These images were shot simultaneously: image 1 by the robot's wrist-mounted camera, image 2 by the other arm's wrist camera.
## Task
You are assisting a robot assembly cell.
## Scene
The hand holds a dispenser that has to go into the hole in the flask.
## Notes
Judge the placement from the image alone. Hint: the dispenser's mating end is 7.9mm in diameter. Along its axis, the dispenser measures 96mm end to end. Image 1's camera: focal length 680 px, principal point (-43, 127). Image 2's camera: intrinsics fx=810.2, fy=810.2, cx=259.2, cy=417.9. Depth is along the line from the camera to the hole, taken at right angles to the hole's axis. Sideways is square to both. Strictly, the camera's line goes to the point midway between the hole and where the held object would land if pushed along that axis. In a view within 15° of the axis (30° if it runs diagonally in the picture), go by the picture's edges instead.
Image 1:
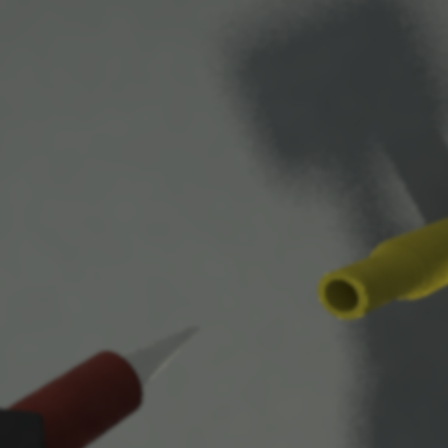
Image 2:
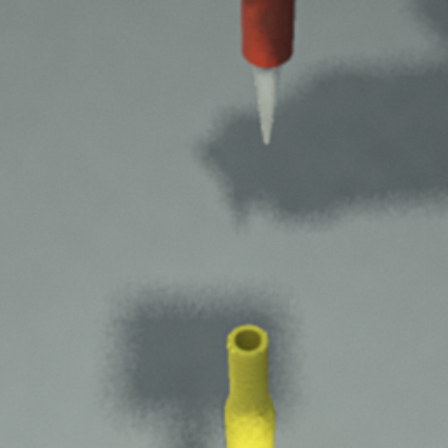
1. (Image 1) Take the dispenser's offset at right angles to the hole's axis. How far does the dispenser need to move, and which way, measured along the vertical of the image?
6.0 mm toward the bottom
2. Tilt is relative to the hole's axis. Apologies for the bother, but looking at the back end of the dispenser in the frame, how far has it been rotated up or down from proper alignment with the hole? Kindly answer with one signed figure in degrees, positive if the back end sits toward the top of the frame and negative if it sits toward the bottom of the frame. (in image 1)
-7°
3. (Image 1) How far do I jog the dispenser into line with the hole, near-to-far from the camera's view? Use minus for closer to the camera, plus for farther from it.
+7.9 mm
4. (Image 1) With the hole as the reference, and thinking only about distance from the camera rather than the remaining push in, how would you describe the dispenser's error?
Closer to the camera than the target
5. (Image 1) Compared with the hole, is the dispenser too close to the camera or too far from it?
Too close
